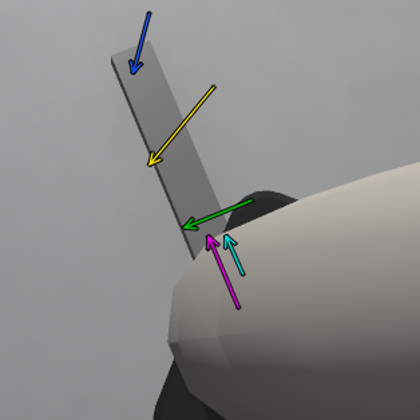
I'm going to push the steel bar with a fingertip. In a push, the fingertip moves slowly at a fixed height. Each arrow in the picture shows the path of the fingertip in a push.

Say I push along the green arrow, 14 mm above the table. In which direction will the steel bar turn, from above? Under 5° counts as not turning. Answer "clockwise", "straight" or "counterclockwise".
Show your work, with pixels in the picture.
The push goes from (252, 200) to (184, 227).
In the picture, it goes mostly left.
The center of mass is at (172, 153).
The push's line passes below the center of mass.
Pushing left, below the center of mass, turns it clockwise.
Answer: clockwise
